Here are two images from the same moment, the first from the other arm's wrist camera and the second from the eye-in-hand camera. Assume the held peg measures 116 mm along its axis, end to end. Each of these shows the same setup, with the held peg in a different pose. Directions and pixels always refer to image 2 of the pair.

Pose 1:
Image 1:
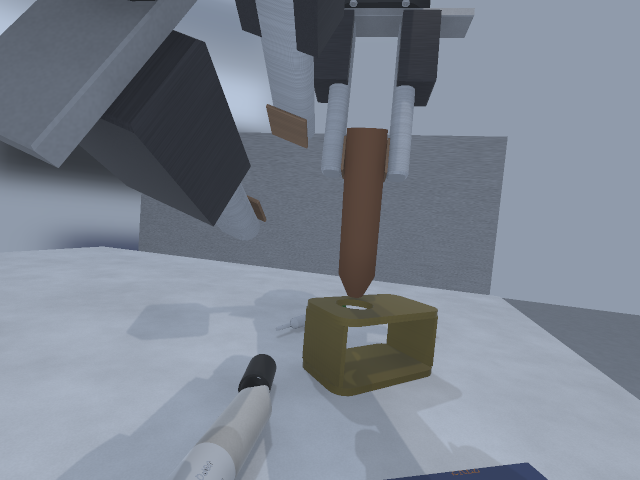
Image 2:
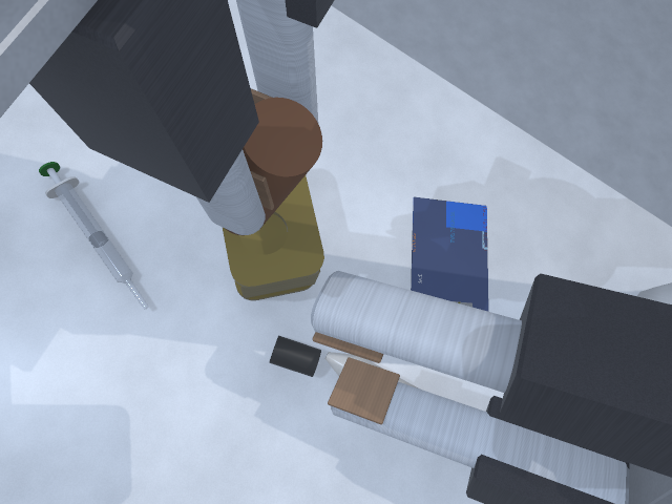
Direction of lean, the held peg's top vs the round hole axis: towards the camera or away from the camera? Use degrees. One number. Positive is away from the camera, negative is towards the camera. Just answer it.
-8
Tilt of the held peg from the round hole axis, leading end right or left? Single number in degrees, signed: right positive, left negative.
-10
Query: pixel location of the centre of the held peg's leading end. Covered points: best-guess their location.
(238, 217)
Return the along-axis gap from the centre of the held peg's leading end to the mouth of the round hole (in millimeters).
3.5

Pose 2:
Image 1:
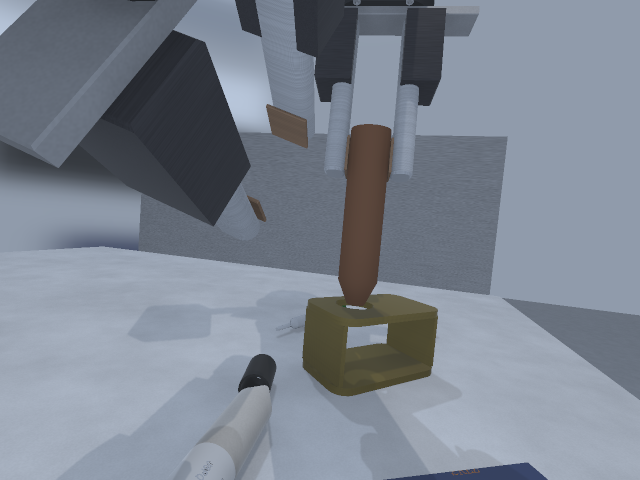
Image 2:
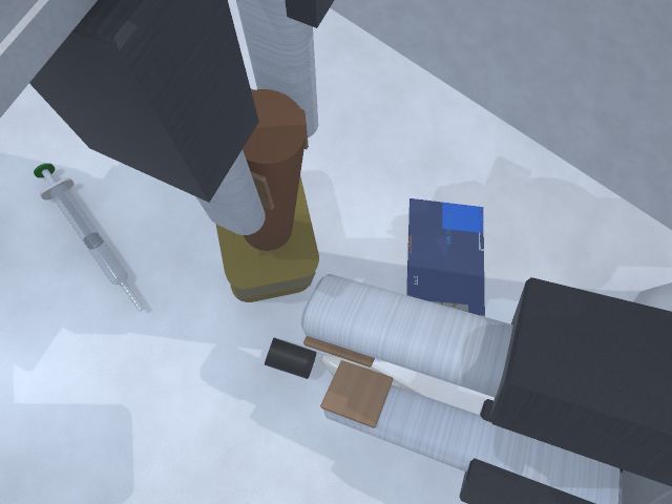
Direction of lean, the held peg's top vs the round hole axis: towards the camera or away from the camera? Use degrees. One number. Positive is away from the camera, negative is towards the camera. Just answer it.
0
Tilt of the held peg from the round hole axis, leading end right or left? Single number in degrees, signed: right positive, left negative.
0
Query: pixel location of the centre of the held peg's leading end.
(267, 235)
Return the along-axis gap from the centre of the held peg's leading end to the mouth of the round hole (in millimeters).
1.5

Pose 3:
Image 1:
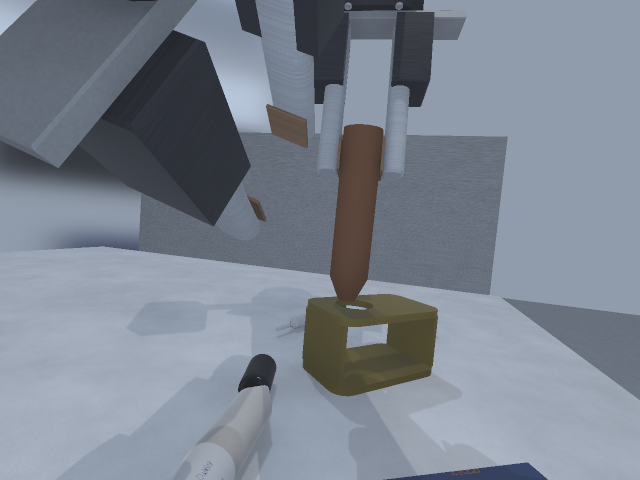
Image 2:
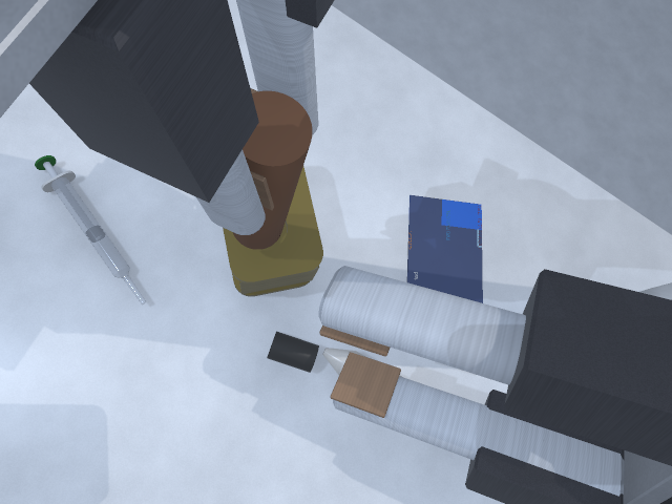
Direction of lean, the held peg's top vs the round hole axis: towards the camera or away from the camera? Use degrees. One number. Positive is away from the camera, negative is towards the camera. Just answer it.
0
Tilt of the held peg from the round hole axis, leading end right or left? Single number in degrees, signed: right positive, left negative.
-2
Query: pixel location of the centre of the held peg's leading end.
(256, 233)
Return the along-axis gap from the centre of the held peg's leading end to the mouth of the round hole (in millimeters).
2.3
